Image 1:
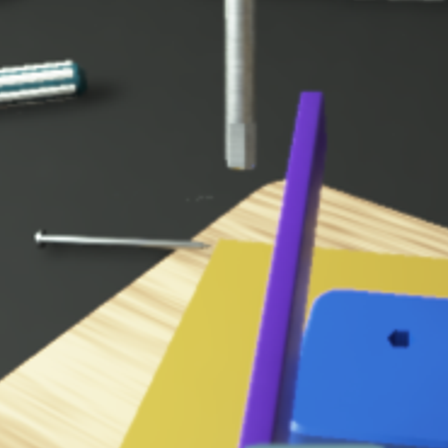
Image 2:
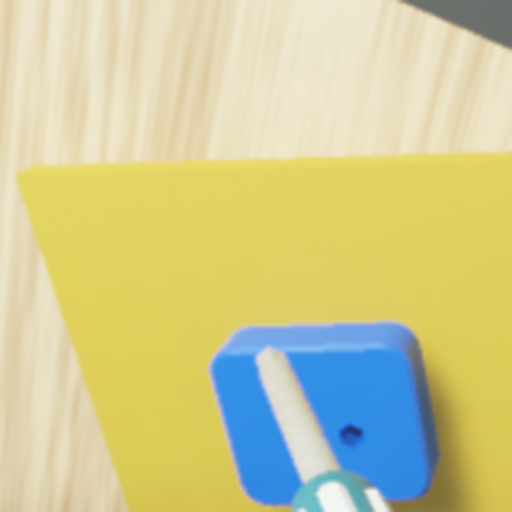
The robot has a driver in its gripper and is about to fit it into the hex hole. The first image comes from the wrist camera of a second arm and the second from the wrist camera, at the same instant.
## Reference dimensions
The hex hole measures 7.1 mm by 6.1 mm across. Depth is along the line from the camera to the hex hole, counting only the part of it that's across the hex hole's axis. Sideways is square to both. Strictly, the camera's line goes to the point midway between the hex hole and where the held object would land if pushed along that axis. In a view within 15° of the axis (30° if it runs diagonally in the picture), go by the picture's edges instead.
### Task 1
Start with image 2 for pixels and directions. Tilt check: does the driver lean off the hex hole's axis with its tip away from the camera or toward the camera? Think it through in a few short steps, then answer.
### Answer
Tip at [271, 361]
50 mm back along its center line: [306, 440]
If it were straight, that would be at [200, 463]
The difference has a component of 62.3 px toward the camera
At about 4.98 px/mm, that's 62.3 / 4.98 = 12.5 mm
Its tail end leans asin(12.5 / 50) = 14° that way, so its tip points away from the camera
So: away

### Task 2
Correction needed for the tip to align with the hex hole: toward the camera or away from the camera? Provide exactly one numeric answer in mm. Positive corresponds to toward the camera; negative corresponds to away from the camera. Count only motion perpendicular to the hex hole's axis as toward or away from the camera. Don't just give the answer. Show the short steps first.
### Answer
Image 2: tip at [271, 361], hex hole at [352, 436]
Image 1: tip at [241, 167], hex hole at [401, 338]
Let g be the gap along the axis, d the offset away from image 2's camera, and s the offset to the right in image 2
s ≈ -22.6 mm
In image 2 it looks -6.5 mm out along the axis: 0.45 g + 0.89 d + 0.07 s = -6.5
In image 1 it looks 35.8 mm out along the axis: 0.75 g - 0.45 d + 0.49 s = 35.8
Solving: g = 45.4 mm, d = -28.5 mm
So: -28.5

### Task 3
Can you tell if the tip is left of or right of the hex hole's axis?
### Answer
left

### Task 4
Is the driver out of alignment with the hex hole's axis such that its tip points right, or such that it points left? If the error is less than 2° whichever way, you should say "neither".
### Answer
left

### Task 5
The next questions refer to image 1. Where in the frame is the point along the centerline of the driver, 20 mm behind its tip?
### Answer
[240, 76]

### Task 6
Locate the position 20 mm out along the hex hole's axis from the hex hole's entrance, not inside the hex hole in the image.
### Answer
[403, 272]

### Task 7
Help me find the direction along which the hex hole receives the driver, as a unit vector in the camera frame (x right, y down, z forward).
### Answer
[-0.03, 0.87, 0.49]

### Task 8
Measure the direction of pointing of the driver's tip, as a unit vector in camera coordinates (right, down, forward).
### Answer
[-0.03, 0.99, 0.15]

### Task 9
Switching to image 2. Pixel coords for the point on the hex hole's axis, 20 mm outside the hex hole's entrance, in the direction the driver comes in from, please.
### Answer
[336, 469]

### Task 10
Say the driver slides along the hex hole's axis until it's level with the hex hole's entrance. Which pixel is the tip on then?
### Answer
[319, 294]

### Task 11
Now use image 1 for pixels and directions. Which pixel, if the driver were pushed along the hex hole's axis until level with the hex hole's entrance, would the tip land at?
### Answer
[252, 326]
